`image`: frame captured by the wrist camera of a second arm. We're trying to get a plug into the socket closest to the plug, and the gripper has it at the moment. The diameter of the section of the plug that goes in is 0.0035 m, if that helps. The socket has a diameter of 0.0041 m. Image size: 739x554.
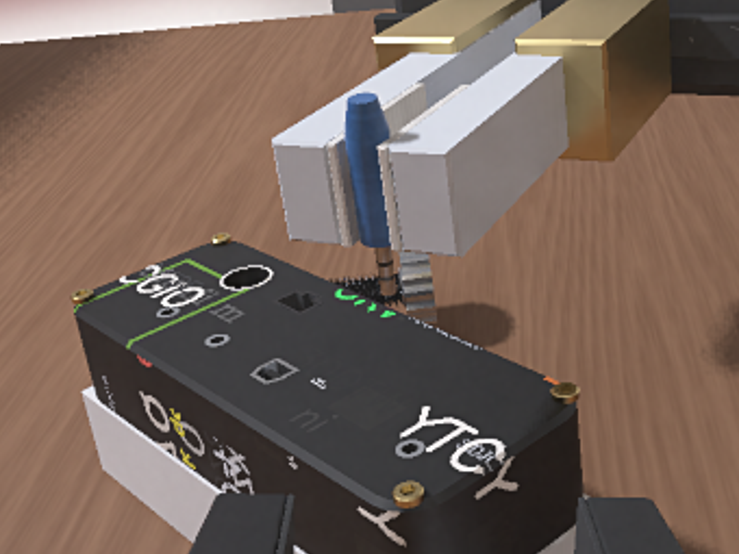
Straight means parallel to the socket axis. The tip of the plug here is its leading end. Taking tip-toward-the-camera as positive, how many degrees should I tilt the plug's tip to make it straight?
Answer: 4 degrees

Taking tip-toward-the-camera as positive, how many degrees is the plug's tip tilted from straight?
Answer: -4 degrees

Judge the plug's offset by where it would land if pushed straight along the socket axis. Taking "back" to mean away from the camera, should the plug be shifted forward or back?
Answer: forward

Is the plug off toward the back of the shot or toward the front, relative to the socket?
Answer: Toward the back
